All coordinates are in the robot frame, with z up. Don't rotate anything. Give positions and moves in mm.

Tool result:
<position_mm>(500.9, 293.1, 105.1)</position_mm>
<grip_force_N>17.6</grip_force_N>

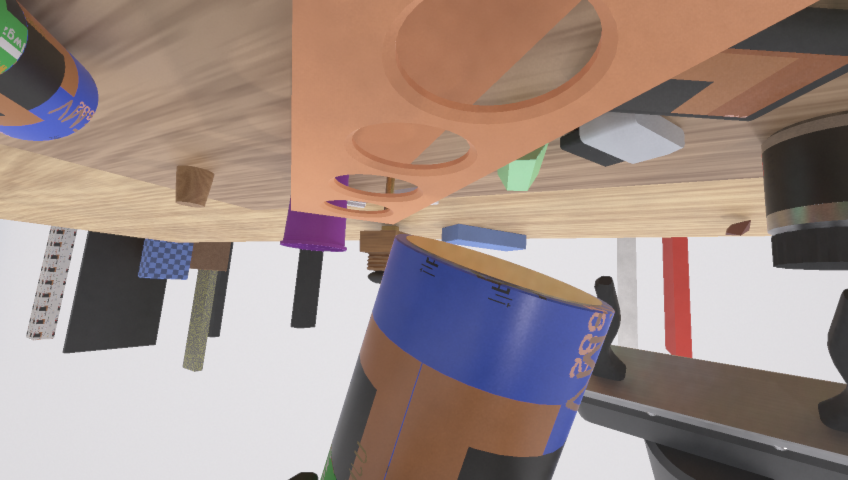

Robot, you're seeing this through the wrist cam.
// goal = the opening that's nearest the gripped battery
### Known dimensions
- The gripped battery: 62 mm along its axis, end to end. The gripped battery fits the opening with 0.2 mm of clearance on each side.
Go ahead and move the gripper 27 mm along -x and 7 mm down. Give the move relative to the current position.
(-27.0, 0.0, -7.0)

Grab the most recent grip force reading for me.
17.6 N

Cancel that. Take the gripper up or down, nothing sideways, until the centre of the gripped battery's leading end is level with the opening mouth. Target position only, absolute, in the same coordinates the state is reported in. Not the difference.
(500.9, 293.1, 72.0)
